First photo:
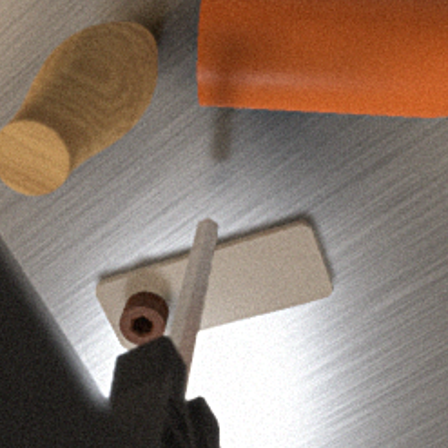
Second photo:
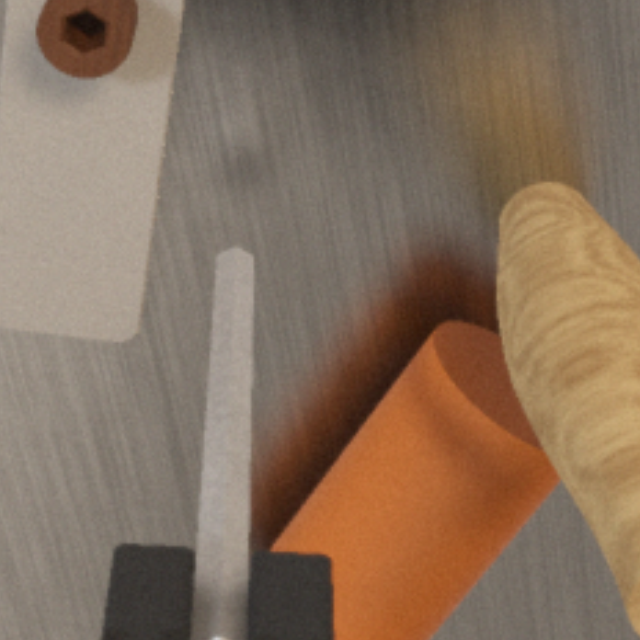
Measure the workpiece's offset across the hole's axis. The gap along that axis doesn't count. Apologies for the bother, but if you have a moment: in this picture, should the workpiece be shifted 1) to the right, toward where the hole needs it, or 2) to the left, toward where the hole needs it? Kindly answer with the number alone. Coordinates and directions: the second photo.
2
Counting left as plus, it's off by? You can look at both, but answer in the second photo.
-26.2 mm
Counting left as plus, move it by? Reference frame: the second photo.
26.2 mm
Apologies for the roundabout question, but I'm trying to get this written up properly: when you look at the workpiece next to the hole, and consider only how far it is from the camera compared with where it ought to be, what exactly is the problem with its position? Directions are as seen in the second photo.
It's too far from the camera
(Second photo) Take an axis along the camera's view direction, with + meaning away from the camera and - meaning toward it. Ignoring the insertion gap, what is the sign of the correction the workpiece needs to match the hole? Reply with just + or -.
-
